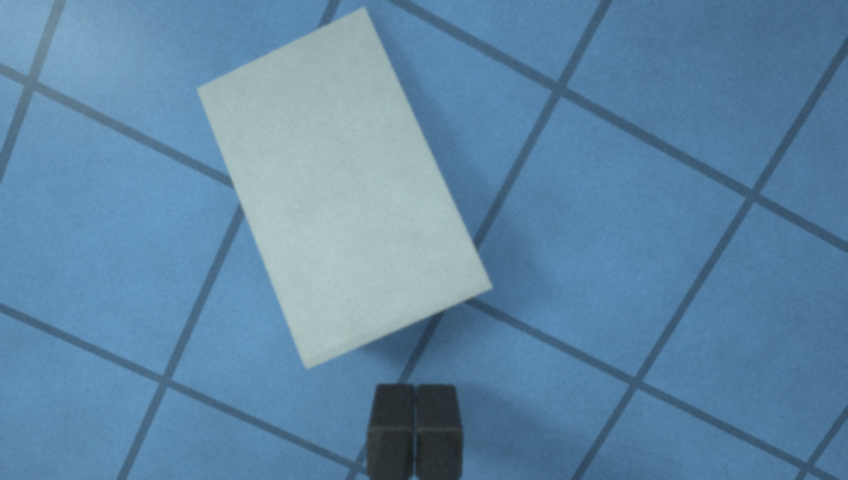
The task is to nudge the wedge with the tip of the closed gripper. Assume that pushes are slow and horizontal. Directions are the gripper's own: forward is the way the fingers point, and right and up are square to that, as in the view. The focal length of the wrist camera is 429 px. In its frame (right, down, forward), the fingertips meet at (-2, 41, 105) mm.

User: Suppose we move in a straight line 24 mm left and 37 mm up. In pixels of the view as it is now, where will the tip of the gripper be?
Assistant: (315, 256)

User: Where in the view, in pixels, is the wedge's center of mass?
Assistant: (356, 215)

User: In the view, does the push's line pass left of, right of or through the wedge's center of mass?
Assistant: Left of it

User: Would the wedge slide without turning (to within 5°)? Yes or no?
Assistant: No

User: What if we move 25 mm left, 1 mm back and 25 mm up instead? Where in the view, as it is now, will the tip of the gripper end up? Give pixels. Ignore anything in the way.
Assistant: (310, 308)
